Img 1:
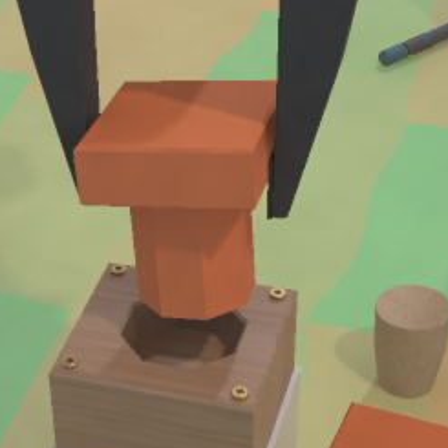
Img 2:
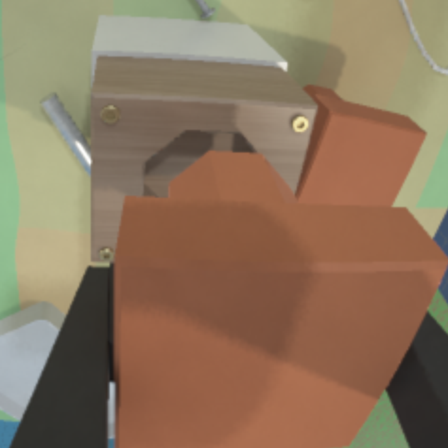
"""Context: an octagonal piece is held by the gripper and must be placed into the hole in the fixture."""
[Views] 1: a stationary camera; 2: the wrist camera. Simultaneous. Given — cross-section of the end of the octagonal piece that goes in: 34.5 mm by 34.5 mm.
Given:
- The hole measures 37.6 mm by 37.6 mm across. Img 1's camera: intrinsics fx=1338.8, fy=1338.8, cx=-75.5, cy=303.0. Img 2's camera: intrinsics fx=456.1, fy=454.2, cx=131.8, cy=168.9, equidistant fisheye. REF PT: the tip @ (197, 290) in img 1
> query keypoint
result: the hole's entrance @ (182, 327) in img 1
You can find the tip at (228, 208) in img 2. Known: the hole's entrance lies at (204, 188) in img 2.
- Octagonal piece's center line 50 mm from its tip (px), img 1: (185, 149)
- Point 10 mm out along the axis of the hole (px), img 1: (182, 303)
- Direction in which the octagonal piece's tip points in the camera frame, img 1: [0.17, 0.86, 0.48]
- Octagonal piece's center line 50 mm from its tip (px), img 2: (256, 336)
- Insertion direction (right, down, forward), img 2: [-0.02, -0.52, 0.85]
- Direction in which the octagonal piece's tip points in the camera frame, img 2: [0.06, -0.42, 0.91]
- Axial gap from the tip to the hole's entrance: 1.40 cm
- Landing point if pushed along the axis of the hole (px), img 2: (219, 181)
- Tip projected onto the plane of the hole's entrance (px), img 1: (197, 324)
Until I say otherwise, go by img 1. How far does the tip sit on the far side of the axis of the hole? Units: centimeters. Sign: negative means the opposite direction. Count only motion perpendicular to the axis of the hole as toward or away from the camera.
0.13
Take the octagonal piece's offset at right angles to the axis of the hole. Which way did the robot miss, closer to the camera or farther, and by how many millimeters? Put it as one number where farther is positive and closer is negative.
+1.3 mm
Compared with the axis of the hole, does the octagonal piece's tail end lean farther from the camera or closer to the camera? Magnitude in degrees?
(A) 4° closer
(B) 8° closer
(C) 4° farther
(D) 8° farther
D
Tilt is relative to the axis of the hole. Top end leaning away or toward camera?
away
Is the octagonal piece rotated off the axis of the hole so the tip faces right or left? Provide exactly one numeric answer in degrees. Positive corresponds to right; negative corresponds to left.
3
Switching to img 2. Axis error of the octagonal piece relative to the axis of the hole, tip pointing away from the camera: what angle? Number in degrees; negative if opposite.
8
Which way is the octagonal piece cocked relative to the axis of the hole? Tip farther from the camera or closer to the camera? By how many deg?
Farther, 8°
